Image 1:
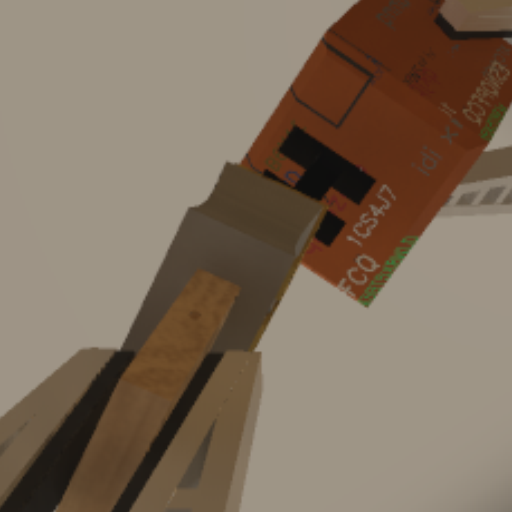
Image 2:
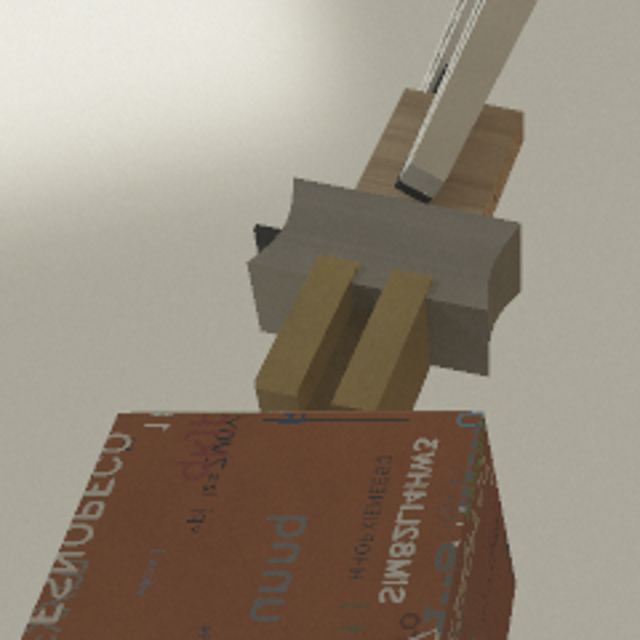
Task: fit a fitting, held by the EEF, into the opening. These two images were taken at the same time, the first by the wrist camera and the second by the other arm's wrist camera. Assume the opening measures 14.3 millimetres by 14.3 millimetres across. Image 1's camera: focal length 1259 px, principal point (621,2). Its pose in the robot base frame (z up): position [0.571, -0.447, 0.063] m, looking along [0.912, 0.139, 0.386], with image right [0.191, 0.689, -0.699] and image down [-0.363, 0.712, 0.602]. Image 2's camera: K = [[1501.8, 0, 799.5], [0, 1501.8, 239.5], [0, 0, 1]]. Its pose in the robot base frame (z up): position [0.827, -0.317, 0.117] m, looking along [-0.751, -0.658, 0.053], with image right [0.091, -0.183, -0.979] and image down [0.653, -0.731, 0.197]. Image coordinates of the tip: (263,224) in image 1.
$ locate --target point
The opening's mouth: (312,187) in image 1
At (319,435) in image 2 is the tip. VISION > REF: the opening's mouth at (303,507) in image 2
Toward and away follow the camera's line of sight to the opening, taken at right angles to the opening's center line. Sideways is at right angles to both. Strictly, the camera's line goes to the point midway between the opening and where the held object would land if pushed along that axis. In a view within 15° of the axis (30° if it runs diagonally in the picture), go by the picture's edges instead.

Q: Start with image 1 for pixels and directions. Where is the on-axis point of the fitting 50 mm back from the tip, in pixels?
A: (132,427)

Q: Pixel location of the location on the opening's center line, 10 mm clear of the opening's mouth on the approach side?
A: (285,219)

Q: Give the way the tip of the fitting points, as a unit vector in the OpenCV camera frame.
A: [-0.02, -0.23, 0.97]

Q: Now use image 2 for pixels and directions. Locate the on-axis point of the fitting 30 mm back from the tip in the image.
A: (405,245)

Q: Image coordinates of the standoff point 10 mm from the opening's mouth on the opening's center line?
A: (324,435)

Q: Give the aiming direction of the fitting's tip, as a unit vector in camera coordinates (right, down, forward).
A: [-0.14, 0.71, -0.69]

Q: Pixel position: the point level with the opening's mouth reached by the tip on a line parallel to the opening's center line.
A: (295,519)

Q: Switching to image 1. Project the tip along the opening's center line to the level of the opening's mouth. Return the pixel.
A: (296,185)

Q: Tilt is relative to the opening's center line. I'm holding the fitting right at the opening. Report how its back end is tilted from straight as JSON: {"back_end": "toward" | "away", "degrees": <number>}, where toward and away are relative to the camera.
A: {"back_end": "toward", "degrees": 9.4}

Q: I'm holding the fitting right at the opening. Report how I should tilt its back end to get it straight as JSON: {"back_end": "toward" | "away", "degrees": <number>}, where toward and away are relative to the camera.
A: {"back_end": "away", "degrees": 9.4}

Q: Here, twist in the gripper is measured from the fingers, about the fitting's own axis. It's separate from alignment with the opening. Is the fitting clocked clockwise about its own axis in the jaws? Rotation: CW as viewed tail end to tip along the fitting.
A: yes

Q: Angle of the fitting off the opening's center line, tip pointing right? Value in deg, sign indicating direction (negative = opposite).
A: -3.6

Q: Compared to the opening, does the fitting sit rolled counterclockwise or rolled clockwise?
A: counterclockwise

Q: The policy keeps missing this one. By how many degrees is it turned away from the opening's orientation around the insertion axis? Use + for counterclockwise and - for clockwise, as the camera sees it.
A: 7.2°
